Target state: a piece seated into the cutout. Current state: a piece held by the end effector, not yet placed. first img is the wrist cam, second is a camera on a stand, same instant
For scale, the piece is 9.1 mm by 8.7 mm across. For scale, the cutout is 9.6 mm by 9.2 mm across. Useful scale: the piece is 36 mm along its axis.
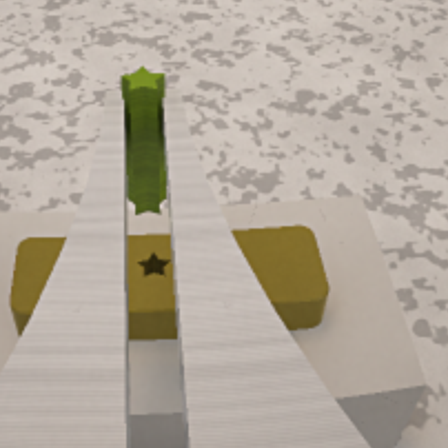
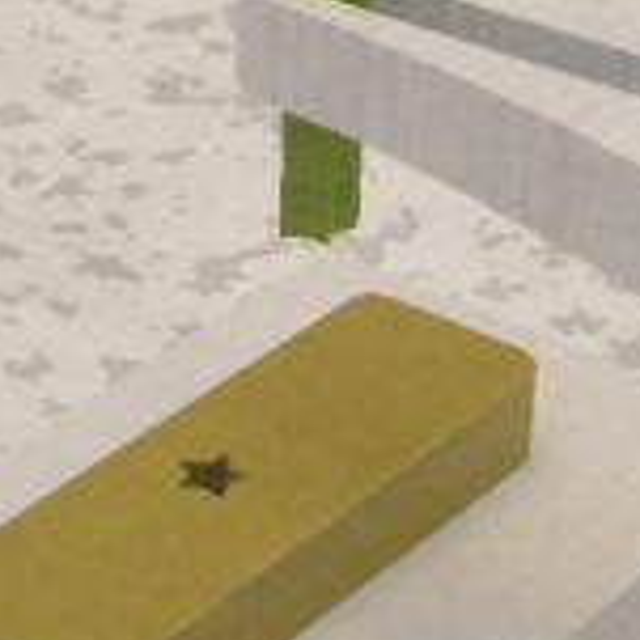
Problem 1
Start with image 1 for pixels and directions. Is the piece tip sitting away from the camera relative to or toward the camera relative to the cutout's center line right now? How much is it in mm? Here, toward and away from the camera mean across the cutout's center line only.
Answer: 15 mm toward
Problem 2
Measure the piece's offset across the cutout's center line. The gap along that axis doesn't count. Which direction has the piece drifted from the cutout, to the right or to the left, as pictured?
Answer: It has drifted to the left.
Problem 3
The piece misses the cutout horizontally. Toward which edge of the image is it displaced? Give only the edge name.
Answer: left
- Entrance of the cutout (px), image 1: (153, 264)
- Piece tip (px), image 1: (147, 203)
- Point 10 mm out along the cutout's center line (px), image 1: (152, 241)
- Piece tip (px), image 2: (315, 226)
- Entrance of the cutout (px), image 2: (211, 473)
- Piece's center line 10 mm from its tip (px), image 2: (318, 145)
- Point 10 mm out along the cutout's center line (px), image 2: (212, 404)
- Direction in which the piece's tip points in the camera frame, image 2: [0.02, 0.83, 0.55]
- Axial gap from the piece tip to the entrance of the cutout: 40 mm
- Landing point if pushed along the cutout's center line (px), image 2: (304, 523)
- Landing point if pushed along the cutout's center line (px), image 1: (152, 305)
